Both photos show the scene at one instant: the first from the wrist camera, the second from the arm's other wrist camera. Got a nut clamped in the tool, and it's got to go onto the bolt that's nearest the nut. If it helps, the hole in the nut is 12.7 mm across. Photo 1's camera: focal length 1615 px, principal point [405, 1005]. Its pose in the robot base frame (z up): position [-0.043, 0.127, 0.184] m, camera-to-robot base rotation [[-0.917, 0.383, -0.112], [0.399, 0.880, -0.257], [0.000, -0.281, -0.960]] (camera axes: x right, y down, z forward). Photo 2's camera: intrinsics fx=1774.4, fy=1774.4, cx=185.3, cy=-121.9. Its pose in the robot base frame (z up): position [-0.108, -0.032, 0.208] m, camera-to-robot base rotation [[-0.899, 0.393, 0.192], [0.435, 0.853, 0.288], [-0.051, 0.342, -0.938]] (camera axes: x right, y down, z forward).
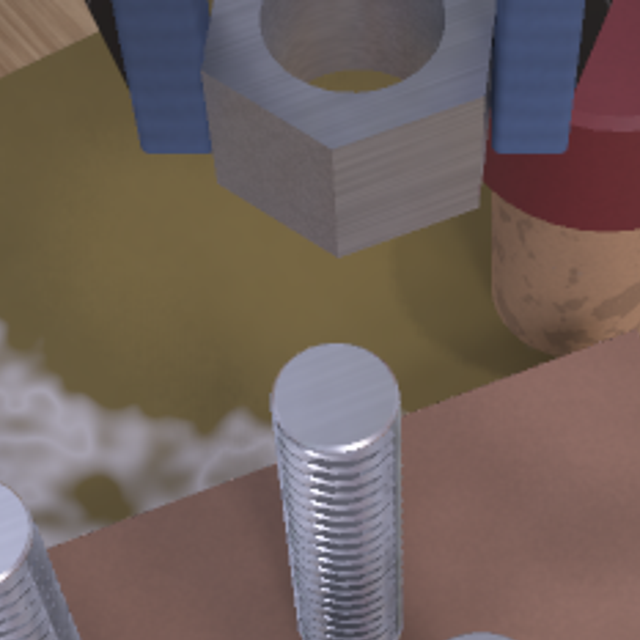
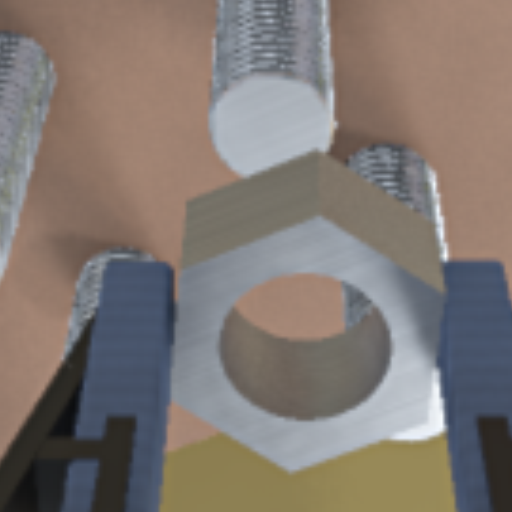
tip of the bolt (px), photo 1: [335, 394]
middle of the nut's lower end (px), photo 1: [356, 137]
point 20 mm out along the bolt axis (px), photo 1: [324, 229]
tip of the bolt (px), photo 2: [271, 130]
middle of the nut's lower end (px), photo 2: [303, 271]
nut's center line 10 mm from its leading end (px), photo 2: [305, 346]
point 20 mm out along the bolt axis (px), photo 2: [270, 245]
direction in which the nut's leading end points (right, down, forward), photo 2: [0.05, -0.34, 0.94]
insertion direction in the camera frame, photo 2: [0.05, -0.34, 0.94]
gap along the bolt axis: 27.0 mm
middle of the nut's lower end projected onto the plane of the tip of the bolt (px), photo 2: [300, 111]
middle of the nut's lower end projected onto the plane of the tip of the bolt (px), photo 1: [365, 376]

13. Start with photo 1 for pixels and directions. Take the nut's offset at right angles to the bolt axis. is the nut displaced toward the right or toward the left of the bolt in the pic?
toward the right

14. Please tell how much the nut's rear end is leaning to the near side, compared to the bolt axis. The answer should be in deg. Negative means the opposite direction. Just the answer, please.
0

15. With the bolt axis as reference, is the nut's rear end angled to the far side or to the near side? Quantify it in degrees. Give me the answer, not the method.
0 deg

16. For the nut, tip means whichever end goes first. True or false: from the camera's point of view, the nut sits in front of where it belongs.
False
